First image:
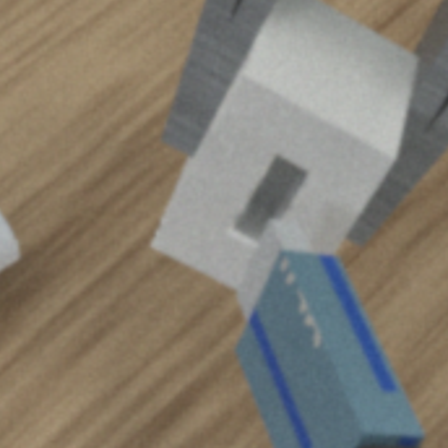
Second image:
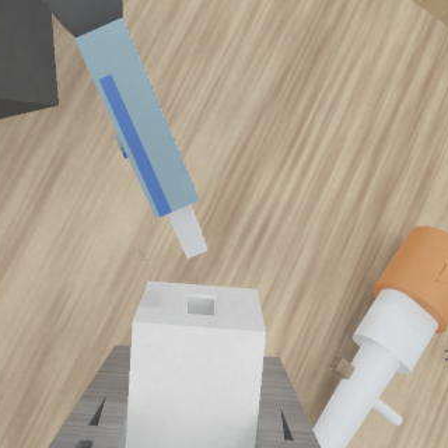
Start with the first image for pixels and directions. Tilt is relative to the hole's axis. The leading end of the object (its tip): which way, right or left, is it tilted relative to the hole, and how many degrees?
Left, 28°
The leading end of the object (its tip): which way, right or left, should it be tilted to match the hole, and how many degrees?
Right, 28°
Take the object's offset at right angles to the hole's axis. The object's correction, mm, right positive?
-1 mm
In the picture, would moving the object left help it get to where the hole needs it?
Yes
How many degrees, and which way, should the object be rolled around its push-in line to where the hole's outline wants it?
5° clockwise.
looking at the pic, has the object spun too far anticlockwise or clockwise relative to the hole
anticlockwise
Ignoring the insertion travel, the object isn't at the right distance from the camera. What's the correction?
Bring it closer to the camera.
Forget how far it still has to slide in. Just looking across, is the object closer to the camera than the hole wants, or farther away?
farther away
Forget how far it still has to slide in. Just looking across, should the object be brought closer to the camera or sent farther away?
closer
